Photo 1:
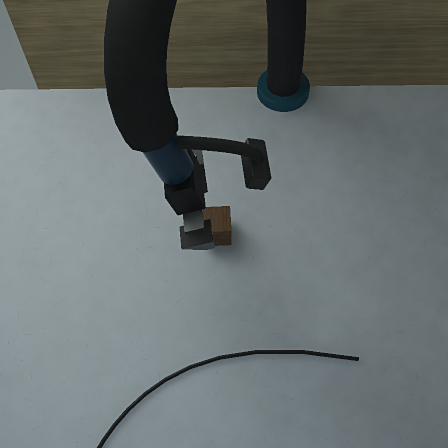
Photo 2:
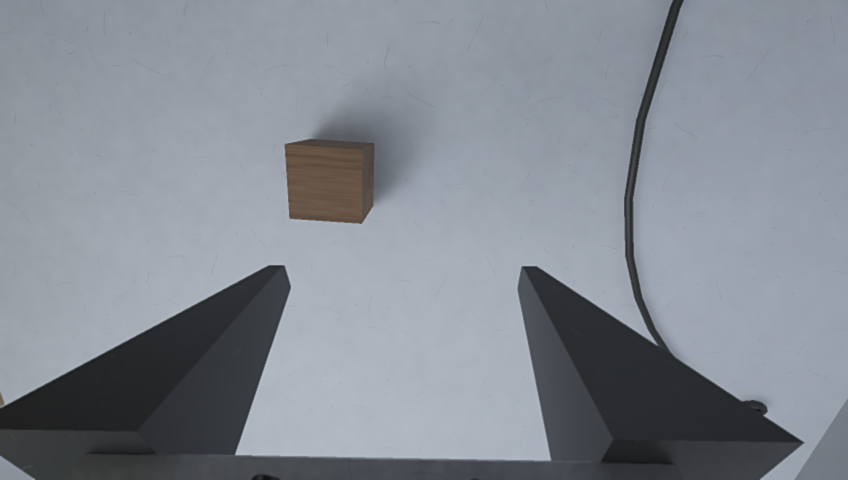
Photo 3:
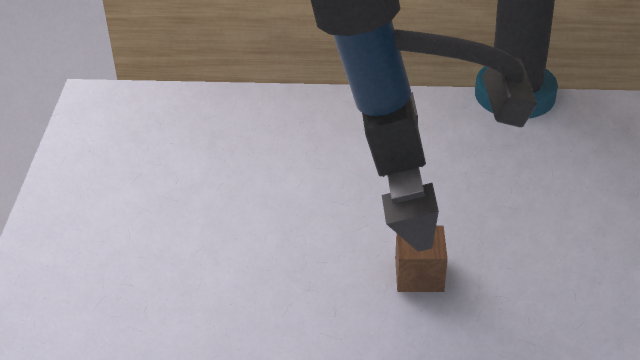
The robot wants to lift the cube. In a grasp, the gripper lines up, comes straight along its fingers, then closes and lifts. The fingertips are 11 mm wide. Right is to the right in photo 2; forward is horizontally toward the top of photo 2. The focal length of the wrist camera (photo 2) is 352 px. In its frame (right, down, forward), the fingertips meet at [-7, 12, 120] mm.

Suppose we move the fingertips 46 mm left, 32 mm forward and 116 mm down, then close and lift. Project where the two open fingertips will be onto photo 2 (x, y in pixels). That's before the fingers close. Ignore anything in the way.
[279, 149] and [405, 149]

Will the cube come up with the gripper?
Yes
